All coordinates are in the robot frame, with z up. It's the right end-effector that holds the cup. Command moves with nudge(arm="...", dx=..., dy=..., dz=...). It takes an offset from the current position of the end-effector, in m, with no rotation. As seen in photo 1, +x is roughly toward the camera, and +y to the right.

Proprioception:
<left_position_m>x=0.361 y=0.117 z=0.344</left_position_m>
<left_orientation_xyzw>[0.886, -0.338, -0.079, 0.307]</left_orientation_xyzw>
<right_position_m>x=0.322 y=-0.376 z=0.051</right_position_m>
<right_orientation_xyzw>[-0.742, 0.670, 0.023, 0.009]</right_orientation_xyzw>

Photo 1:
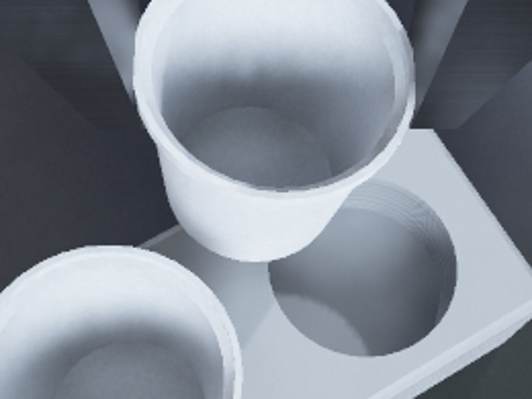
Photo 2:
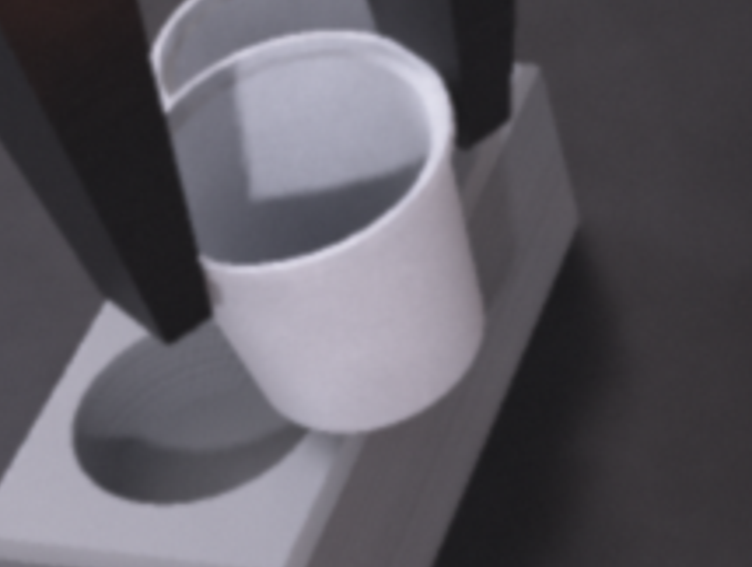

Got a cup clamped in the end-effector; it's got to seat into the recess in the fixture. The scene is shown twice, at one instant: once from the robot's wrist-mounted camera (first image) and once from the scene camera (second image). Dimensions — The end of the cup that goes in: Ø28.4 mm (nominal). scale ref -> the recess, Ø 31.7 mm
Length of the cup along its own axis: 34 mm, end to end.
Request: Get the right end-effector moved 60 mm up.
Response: nudge(arm="right", dx=0.000, dy=0.000, dz=0.060)

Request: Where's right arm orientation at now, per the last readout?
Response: [-0.742, 0.670, 0.023, 0.009]

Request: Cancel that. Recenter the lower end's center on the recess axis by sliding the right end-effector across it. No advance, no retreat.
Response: nudge(arm="right", dx=0.011, dy=0.020, dz=0.000)
